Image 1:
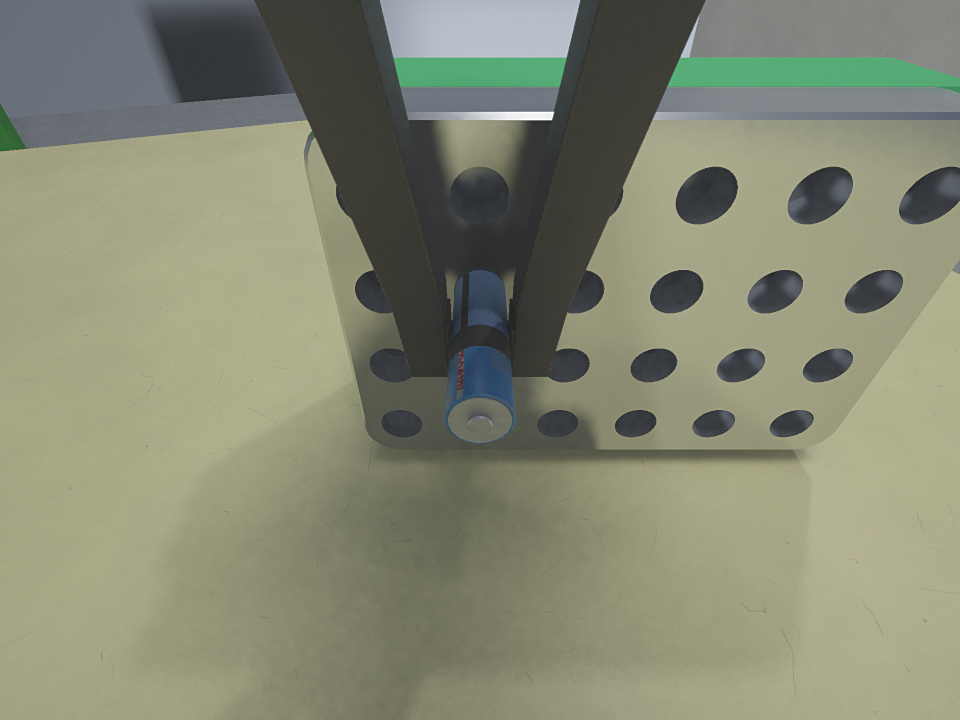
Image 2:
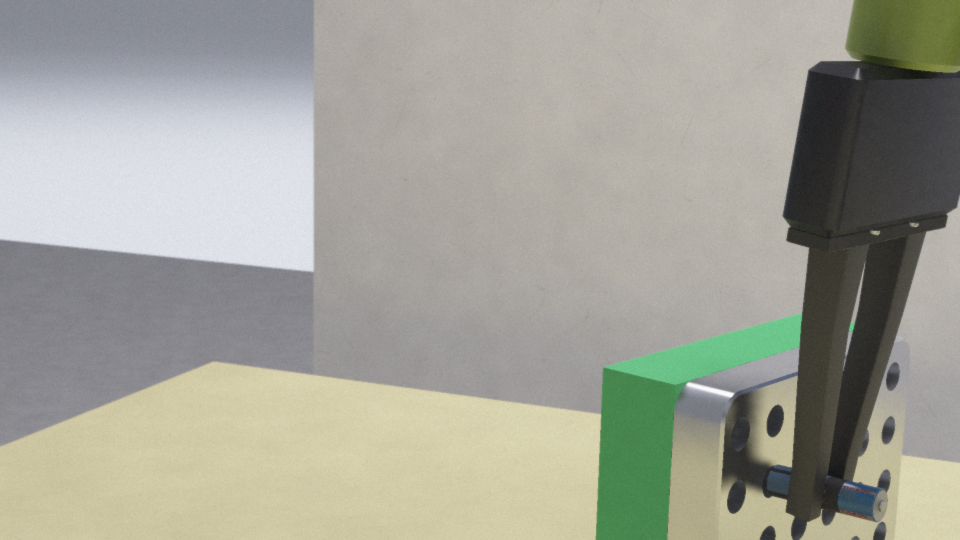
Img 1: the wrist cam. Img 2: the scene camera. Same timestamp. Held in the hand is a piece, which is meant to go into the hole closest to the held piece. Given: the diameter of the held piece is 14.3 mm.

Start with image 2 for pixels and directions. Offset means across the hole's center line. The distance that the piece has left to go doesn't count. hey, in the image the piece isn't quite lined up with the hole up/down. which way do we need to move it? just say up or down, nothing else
down
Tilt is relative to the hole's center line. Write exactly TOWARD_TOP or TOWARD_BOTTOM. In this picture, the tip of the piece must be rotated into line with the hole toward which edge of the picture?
TOWARD_TOP
